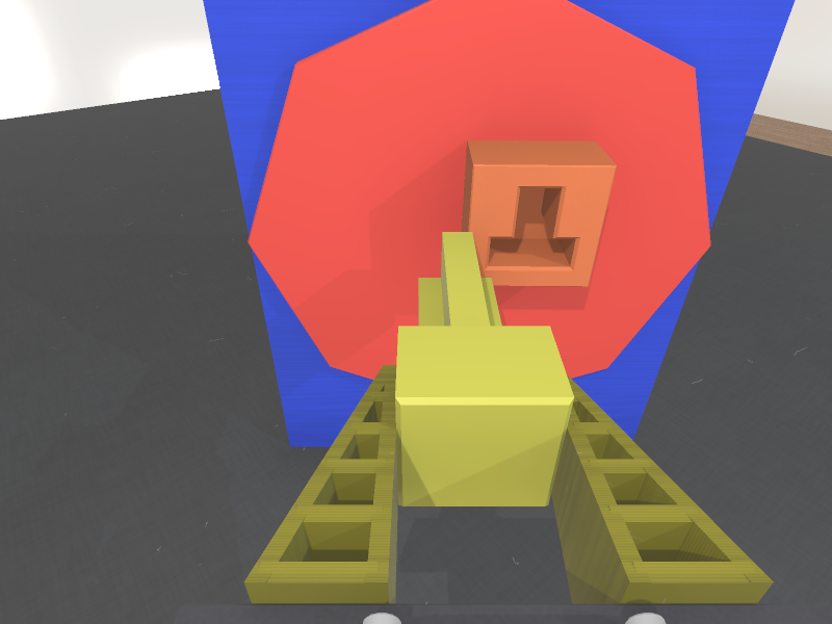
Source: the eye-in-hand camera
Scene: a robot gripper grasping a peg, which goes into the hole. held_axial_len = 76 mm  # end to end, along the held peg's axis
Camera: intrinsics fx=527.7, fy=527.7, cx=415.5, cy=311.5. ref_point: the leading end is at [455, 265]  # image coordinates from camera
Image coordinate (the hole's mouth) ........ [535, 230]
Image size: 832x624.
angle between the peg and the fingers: 0 degrees
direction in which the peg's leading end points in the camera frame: [0.00, -0.58, 0.81]
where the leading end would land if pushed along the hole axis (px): [455, 265]
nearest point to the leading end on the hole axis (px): [535, 230]
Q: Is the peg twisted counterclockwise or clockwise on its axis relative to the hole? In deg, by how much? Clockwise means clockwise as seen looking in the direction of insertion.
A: 0 degrees
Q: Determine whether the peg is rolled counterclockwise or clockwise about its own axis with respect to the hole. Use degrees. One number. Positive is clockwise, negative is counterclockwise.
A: 0
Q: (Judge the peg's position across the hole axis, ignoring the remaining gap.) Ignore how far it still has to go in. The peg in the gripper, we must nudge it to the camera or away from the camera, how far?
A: To the camera, 5 mm.
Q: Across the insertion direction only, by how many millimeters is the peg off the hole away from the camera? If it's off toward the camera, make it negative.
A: +5 mm
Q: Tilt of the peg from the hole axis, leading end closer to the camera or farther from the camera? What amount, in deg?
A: 0 degrees
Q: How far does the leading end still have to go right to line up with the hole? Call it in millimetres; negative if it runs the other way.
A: 26
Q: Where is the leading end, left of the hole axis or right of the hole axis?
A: left
